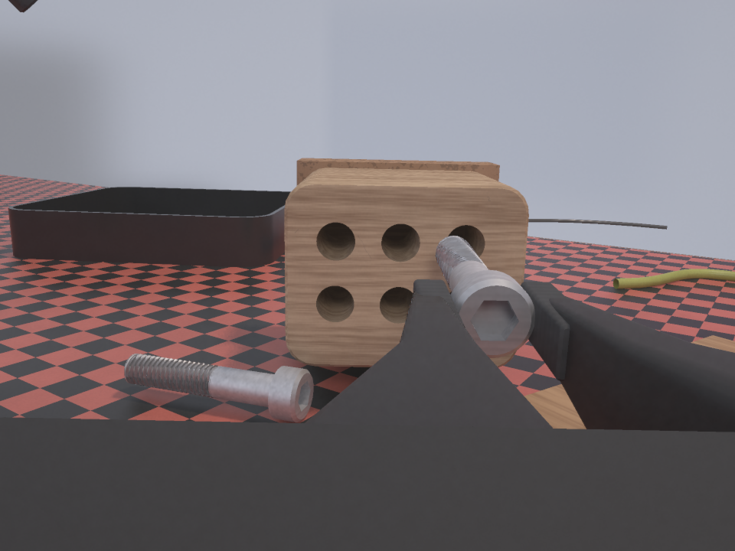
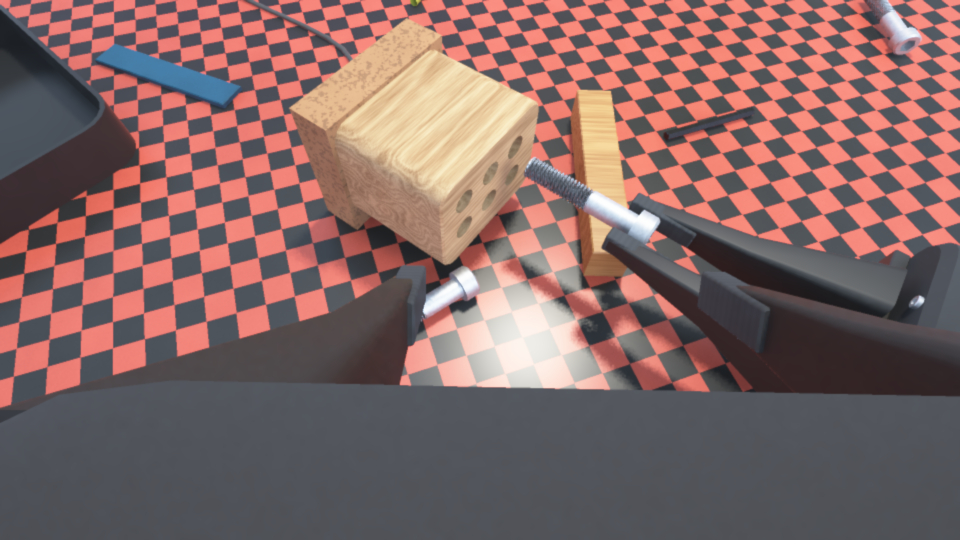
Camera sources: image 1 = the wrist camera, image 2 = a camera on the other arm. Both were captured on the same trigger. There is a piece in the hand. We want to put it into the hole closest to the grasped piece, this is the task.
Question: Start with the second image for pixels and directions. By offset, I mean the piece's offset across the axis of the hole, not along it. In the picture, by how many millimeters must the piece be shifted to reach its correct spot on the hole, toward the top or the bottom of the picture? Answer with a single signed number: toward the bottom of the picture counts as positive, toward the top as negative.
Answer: -4.3 mm
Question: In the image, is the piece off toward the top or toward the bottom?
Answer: Bottom
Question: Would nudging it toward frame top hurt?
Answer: No
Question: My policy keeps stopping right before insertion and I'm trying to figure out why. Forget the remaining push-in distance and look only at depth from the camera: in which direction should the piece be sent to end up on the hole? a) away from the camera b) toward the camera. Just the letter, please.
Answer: a
